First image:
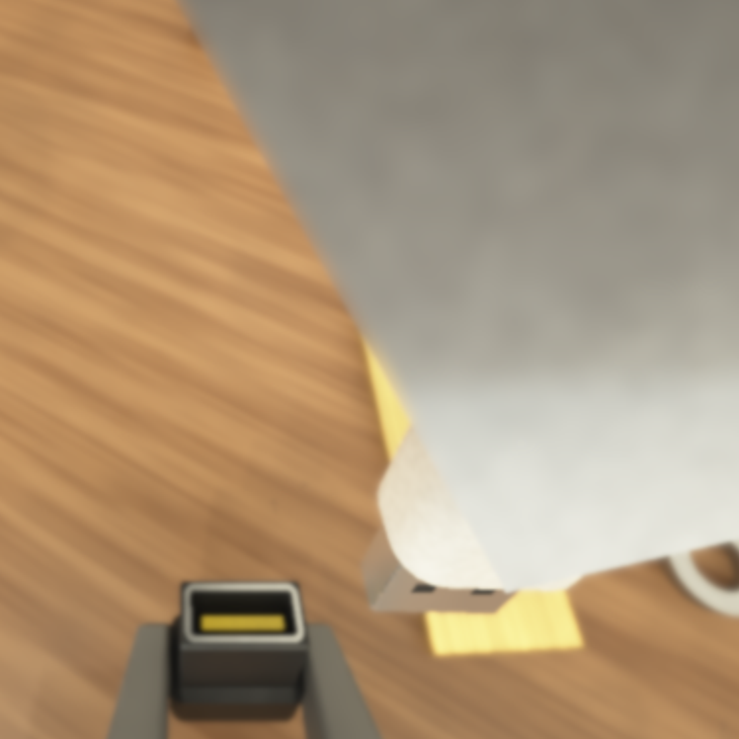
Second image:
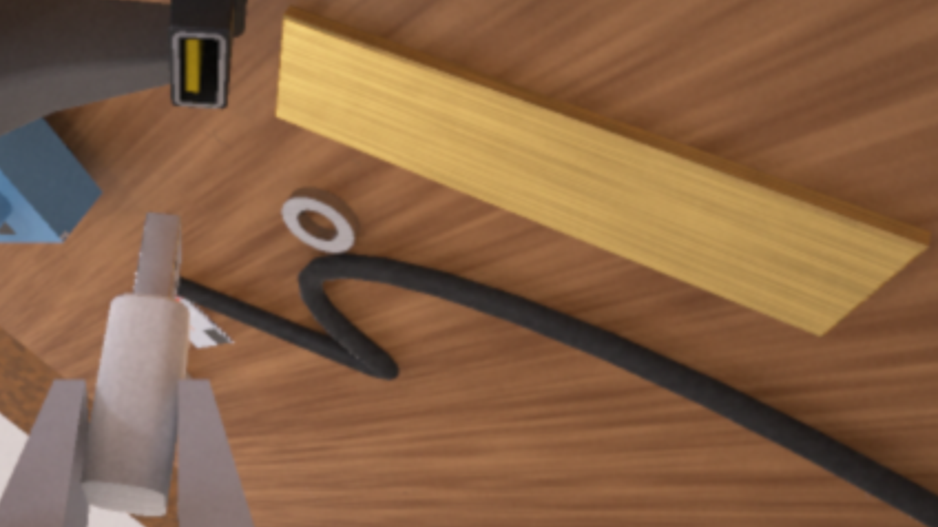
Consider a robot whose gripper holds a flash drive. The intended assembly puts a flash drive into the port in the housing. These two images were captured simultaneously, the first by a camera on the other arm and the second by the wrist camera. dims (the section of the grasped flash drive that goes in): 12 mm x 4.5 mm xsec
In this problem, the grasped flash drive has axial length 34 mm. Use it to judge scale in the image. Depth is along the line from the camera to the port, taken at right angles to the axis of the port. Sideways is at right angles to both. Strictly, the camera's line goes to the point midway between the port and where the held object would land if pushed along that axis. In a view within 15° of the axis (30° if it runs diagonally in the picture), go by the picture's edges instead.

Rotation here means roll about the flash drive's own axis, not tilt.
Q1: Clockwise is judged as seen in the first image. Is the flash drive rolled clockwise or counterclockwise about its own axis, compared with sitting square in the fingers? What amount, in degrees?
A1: 0 deg
